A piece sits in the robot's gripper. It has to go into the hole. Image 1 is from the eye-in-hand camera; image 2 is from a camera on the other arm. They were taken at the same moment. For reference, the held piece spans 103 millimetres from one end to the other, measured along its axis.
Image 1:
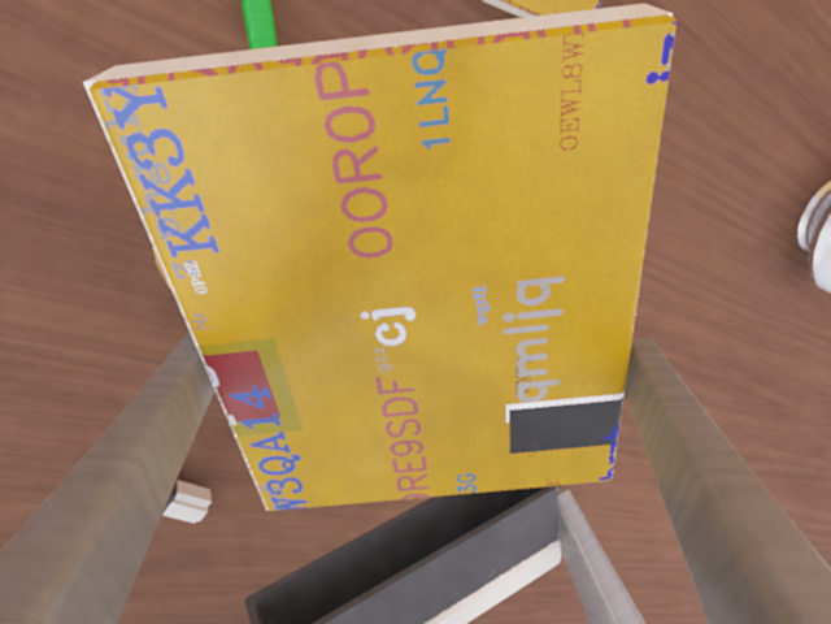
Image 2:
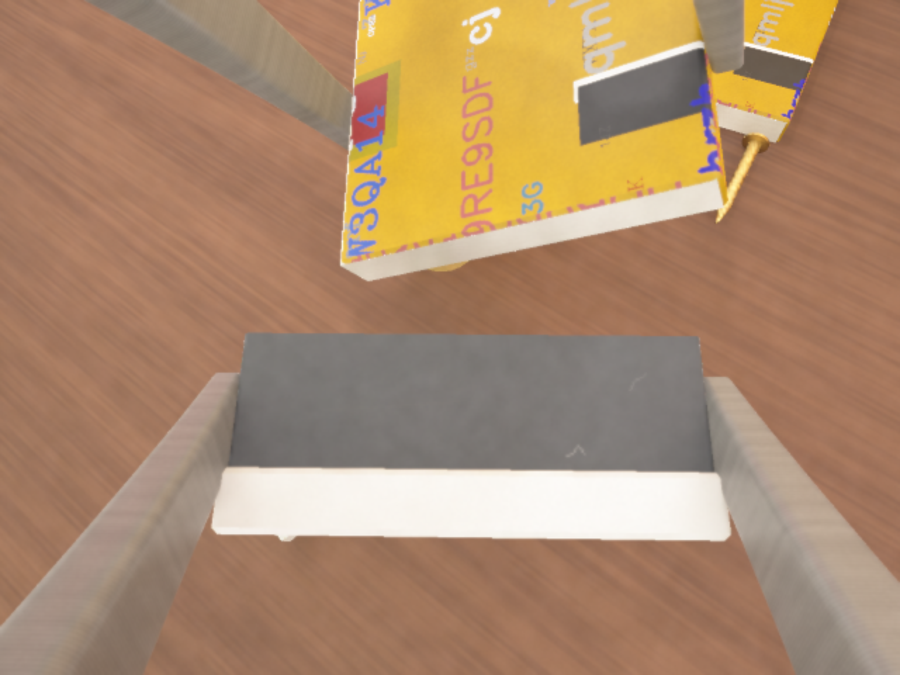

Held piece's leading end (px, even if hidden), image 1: (437, 476)
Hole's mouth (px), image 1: (410, 538)
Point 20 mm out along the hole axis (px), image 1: (401, 492)
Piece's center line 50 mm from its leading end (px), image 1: (415, 319)
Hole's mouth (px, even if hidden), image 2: (470, 347)
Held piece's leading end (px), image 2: (512, 239)
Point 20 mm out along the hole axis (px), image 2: (471, 262)
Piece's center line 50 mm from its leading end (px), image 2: (510, 51)
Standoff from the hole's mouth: 23.8 mm
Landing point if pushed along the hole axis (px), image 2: (514, 342)
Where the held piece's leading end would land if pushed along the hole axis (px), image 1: (445, 532)
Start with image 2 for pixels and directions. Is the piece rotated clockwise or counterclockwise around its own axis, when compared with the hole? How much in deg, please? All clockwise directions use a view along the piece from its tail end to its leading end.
Clockwise, 27 deg
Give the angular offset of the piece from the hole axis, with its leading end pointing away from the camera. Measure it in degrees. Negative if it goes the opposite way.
1
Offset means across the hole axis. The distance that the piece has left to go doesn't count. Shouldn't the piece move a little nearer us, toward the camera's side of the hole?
No
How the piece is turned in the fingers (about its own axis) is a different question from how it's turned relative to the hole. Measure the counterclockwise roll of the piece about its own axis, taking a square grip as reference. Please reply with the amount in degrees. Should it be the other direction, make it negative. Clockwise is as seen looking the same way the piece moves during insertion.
2
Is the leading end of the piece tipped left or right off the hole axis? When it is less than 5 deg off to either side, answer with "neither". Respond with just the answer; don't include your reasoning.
neither
